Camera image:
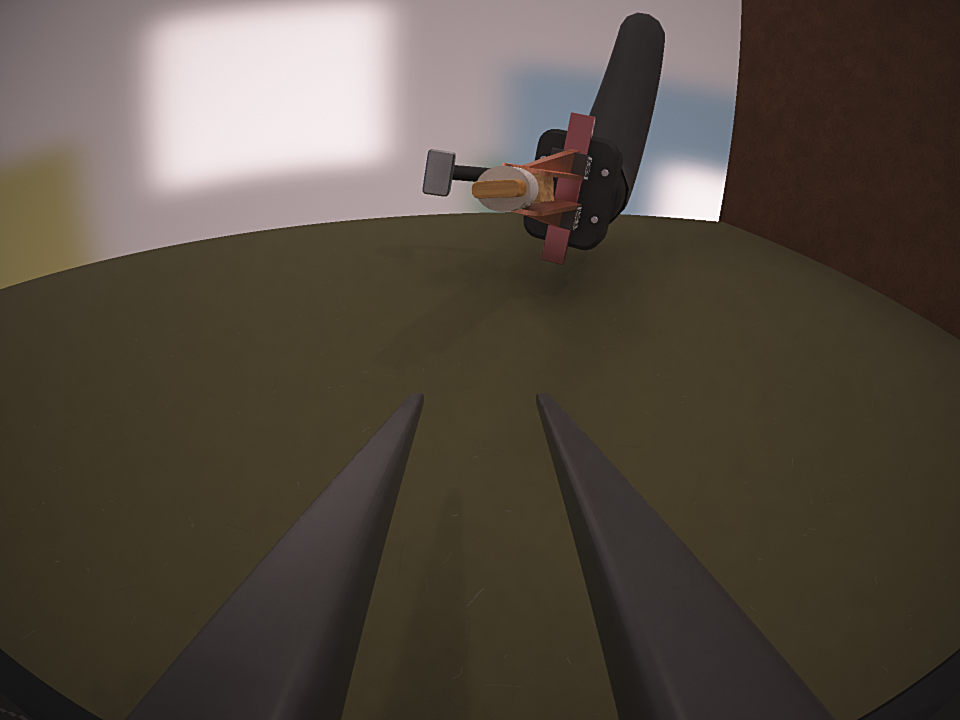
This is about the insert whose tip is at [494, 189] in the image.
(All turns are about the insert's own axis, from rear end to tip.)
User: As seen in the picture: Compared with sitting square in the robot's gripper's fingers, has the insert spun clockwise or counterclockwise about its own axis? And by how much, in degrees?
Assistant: counterclockwise, 13°
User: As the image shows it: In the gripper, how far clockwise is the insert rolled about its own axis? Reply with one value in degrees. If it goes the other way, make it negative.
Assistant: -13
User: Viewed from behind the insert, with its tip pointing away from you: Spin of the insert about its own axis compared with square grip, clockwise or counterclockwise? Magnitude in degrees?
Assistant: clockwise, 13°
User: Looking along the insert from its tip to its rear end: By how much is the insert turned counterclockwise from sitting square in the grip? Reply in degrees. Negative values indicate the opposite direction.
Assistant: 13
